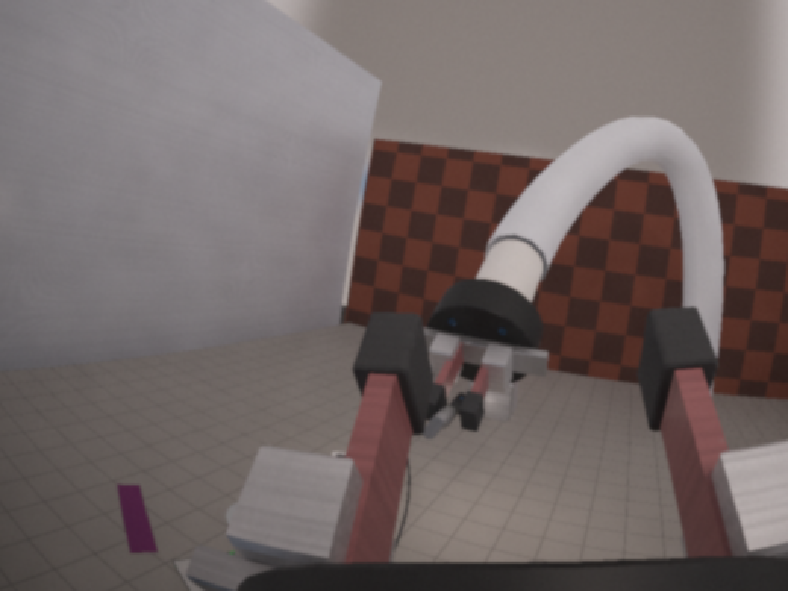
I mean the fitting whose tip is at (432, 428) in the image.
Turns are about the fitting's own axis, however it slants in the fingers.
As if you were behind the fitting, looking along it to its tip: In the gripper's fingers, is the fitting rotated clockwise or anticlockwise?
anticlockwise

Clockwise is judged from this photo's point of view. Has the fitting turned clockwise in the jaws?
yes

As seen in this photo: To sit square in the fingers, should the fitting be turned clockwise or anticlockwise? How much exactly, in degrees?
anticlockwise, 28 degrees

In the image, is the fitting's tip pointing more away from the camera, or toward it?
toward
